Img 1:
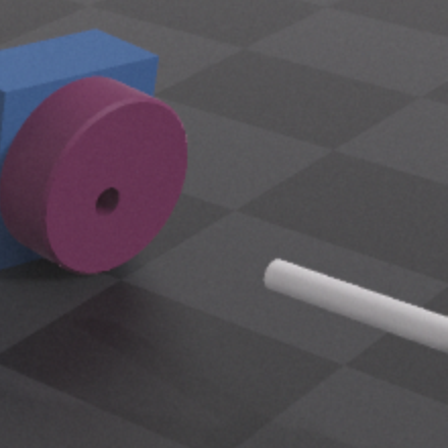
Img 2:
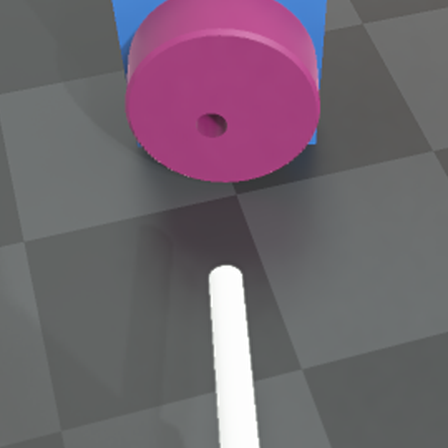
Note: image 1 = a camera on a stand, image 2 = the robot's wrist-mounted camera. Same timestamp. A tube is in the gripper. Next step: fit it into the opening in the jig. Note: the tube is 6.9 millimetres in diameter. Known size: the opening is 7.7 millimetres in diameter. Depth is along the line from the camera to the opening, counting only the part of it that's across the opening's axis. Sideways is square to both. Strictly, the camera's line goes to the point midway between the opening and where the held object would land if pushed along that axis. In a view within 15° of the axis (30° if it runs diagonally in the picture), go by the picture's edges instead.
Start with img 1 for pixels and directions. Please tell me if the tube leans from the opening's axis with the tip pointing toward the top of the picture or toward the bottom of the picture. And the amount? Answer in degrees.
down, 7°

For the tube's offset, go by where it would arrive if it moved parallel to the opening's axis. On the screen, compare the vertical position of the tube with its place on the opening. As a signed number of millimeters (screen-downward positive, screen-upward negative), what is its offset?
-3.3 mm

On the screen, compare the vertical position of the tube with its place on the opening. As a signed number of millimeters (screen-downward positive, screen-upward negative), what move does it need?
+3.3 mm

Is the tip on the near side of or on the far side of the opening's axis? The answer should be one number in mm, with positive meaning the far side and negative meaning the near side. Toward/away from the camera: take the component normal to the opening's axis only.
1.9

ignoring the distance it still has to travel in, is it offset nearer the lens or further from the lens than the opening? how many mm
further from the lens, 1.9 mm
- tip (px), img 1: (274, 274)
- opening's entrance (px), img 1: (107, 202)
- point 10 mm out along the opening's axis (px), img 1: (137, 218)
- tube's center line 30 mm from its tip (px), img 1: (396, 317)
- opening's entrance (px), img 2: (211, 125)
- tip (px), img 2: (225, 277)
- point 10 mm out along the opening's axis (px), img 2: (211, 155)
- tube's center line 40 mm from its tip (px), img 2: (238, 435)
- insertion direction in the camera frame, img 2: [-0.03, -0.87, 0.50]
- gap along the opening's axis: 47.6 mm
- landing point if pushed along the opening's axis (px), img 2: (225, 119)
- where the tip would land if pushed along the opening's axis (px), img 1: (118, 192)

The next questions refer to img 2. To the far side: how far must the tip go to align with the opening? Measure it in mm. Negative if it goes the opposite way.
1.9

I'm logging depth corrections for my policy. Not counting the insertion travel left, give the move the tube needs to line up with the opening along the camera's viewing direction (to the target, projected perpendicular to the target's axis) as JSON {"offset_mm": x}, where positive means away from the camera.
{"offset_mm": 1.9}
